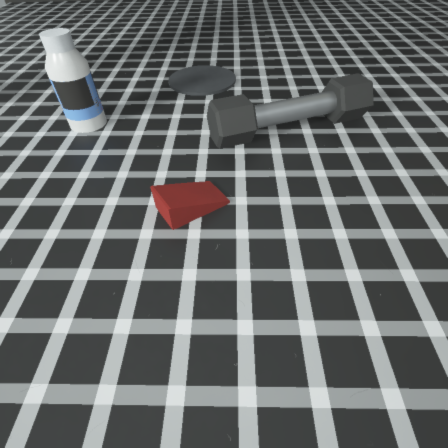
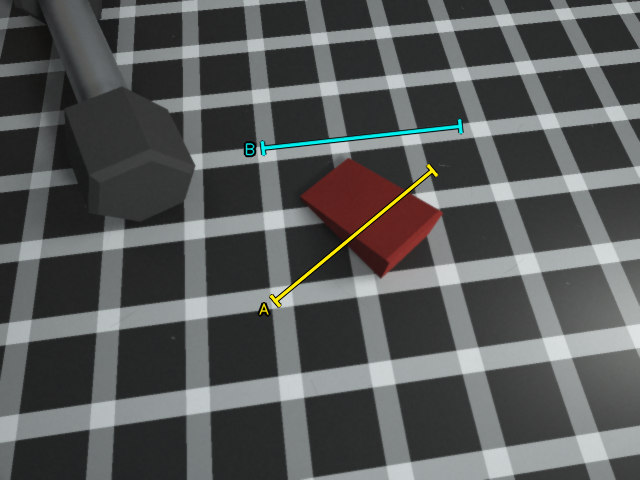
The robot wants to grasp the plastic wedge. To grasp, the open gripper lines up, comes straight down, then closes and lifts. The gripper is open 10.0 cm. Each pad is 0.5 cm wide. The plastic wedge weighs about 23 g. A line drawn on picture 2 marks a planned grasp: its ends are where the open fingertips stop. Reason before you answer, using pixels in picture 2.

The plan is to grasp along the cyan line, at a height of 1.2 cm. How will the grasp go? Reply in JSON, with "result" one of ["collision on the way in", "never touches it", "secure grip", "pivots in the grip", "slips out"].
Open fingertips: (263, 148) and (460, 126)
Way in: clear.
Between the pads: nothing. They close 2.3 cm to the side of it.
Answer: {"result": "never touches it"}
